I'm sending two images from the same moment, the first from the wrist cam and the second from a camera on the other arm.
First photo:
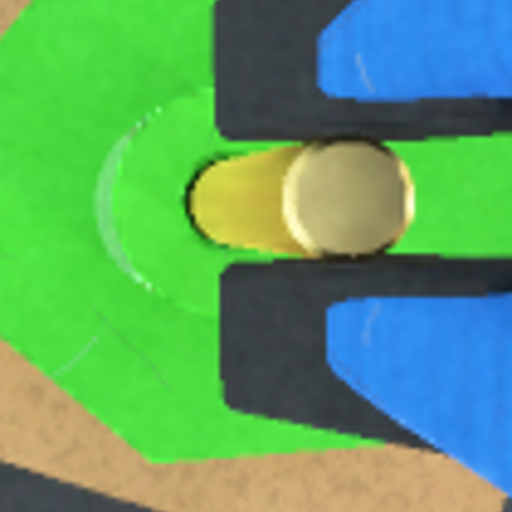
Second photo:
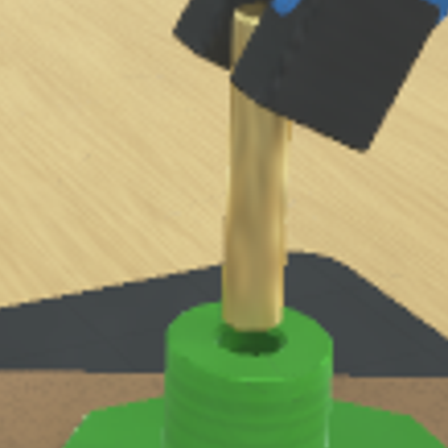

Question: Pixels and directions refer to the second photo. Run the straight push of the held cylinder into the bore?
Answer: Yes. It's lined up and straight, so slide it straight in.
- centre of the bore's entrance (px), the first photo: [229, 202]
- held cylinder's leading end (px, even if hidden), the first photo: [234, 202]
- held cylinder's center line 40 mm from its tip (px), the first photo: [346, 198]
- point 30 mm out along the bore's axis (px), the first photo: [300, 200]
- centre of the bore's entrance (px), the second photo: [249, 337]
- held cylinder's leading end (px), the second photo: [251, 320]
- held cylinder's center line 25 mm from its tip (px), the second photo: [259, 134]
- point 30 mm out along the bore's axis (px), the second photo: [260, 114]
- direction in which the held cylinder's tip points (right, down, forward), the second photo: [-0.01, 0.97, 0.24]
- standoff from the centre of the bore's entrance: 2 mm
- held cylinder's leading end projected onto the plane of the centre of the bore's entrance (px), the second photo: [250, 337]
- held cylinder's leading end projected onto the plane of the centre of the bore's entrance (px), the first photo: [230, 202]
